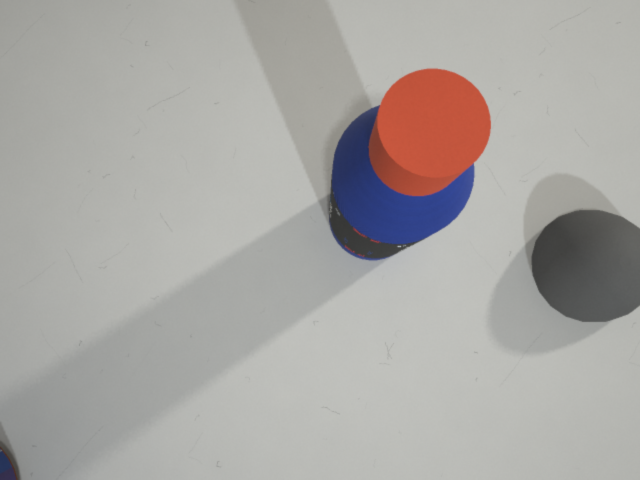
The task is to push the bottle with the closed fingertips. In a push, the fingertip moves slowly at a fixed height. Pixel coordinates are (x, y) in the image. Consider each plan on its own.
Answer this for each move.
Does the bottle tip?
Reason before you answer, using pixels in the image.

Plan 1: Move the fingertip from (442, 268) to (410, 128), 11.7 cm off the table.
Center of mass: (387, 193)
The push is 11.7 cm up, and the edge of the base is 2.4 cm past the center of mass.
Tipping takes table friction over about 0.2, and most tables have more.
Answer: Yes

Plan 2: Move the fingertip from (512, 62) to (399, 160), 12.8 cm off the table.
Center of mass: (387, 193)
The push is 12.8 cm up, and the edge of the base is 2.4 cm past the center of mass.
Tipping takes table friction over about 0.2, and most tables have more.
Answer: Yes

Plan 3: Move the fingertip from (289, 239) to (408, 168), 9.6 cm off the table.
Center of mass: (387, 193)
The push is 9.6 cm up, and the edge of the base is 2.4 cm past the center of mass.
Tipping takes table friction over about 0.2, and most tables have more.
Answer: Yes
